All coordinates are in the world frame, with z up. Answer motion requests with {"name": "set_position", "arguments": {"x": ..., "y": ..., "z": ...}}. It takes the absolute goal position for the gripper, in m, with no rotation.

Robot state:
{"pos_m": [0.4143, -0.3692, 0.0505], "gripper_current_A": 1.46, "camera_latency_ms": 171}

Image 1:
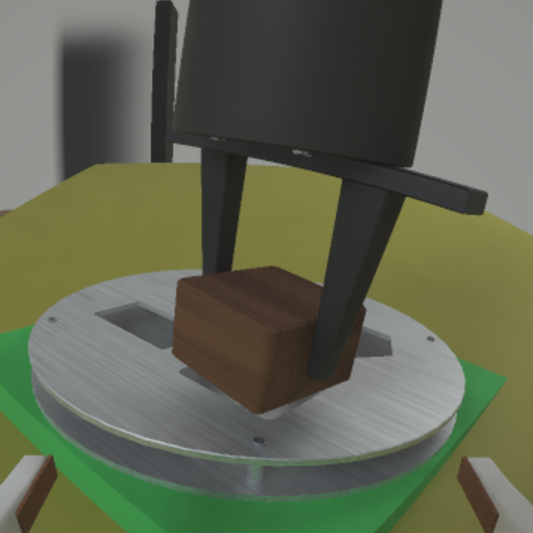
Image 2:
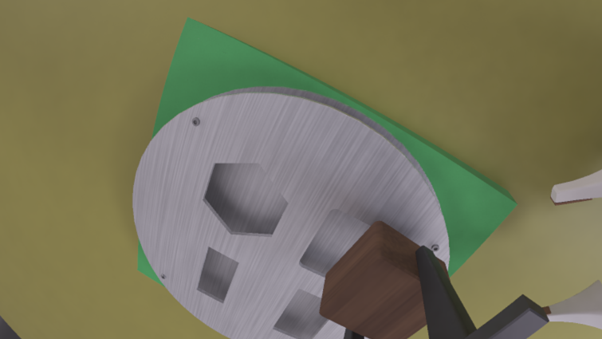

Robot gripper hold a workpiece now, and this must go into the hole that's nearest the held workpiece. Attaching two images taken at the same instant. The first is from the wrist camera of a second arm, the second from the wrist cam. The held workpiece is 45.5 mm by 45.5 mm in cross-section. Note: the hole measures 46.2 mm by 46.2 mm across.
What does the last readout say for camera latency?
171 ms
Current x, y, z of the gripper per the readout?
[0.4143, -0.3692, 0.0505]
